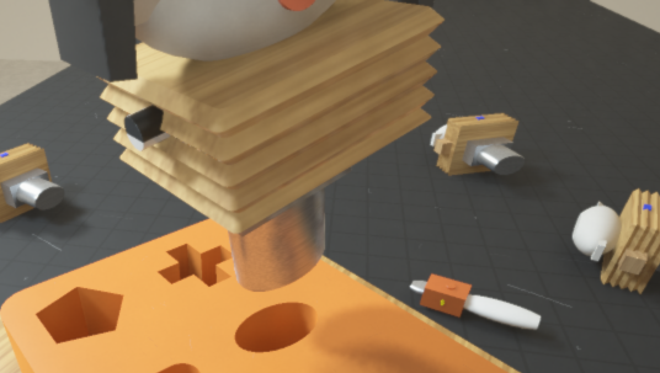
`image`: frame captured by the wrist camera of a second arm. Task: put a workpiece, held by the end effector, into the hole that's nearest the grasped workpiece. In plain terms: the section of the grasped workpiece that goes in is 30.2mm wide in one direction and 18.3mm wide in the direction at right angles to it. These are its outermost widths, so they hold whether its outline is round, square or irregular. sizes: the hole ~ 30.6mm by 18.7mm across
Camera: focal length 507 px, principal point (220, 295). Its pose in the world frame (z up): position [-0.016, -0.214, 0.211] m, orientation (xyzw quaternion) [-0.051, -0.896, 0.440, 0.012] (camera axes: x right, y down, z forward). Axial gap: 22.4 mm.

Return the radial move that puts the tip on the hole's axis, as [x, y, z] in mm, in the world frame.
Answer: [0.7, 2.1, 0.0]
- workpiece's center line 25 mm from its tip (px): (274, 189)
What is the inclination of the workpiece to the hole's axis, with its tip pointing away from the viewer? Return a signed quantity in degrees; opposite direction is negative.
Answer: 7
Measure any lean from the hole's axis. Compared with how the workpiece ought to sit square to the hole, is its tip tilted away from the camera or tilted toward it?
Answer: Away from the camera
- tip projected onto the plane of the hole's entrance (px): (278, 321)
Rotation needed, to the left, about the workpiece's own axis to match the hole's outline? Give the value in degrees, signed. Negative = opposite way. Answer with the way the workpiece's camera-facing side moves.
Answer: 0
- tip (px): (281, 263)
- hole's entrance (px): (277, 325)
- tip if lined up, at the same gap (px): (280, 267)
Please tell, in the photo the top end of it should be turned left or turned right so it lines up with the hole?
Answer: right
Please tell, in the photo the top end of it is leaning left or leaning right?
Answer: left
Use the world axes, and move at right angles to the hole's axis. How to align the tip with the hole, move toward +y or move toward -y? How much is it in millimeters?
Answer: 2.1 mm +y
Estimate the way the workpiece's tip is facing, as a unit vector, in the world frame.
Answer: [-0.14, -0.09, -0.99]
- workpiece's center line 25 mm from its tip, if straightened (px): (286, 183)
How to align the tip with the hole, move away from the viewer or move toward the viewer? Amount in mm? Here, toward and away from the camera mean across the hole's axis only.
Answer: 2.2 mm toward
